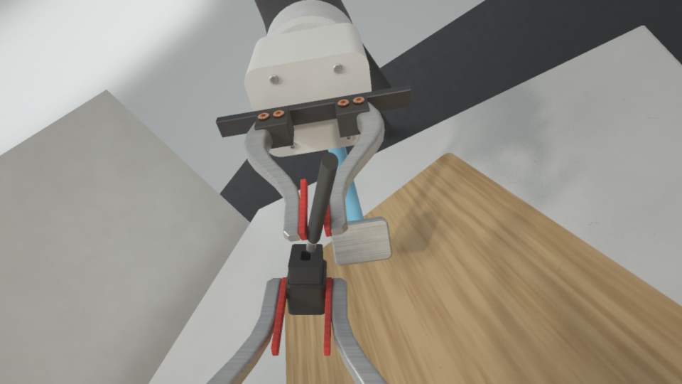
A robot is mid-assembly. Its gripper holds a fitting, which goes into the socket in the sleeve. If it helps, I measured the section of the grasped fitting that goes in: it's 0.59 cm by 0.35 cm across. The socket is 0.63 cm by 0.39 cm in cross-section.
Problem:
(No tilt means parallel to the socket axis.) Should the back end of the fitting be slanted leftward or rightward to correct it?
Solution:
It should be slanted leftward.

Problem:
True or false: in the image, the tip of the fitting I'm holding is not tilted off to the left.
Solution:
False

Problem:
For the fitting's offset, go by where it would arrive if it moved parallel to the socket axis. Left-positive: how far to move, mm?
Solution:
2.1 mm

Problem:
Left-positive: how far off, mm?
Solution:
-2.1 mm

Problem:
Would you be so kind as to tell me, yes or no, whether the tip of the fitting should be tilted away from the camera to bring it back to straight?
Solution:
No

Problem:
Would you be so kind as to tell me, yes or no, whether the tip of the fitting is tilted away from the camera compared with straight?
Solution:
Yes
